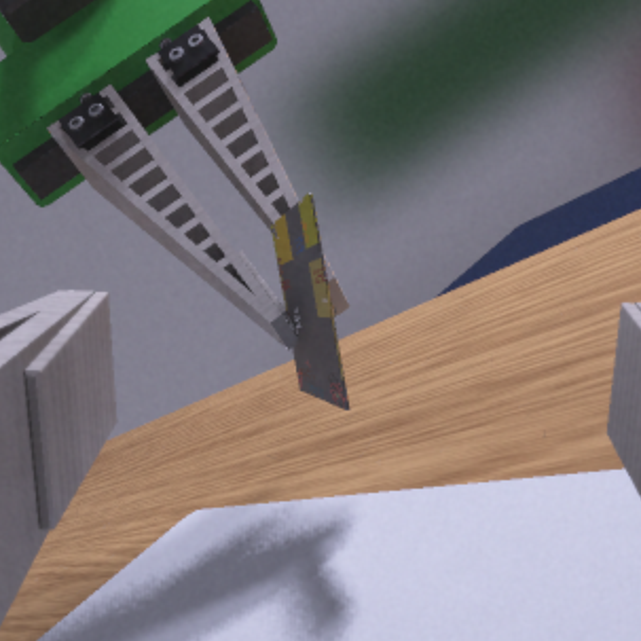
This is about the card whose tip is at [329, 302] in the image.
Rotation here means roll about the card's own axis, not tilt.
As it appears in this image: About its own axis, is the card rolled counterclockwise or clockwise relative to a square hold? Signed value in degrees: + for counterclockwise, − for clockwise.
-25
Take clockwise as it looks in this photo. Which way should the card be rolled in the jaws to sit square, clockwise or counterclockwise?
Counterclockwise
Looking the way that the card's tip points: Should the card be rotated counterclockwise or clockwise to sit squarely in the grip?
Clockwise
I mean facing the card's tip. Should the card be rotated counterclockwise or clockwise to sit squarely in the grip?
Counterclockwise
